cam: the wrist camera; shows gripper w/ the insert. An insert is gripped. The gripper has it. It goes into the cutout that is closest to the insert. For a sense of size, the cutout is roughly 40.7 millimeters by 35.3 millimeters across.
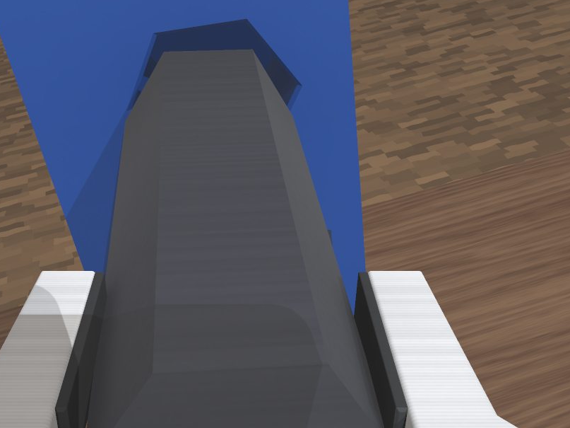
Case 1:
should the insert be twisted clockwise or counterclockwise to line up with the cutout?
counterclockwise
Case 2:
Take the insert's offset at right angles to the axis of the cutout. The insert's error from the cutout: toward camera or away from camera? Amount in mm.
Away from camera, 2.3 mm.
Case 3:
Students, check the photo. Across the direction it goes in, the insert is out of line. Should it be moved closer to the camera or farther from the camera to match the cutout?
Closer
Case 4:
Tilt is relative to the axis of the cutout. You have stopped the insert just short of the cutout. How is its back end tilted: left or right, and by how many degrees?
Right, 3.0°
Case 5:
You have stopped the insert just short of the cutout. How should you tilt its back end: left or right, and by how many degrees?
Left, 3.0°
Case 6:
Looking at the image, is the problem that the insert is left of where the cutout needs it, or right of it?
It's left of it.
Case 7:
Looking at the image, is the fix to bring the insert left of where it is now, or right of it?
The fix is to bring it right.
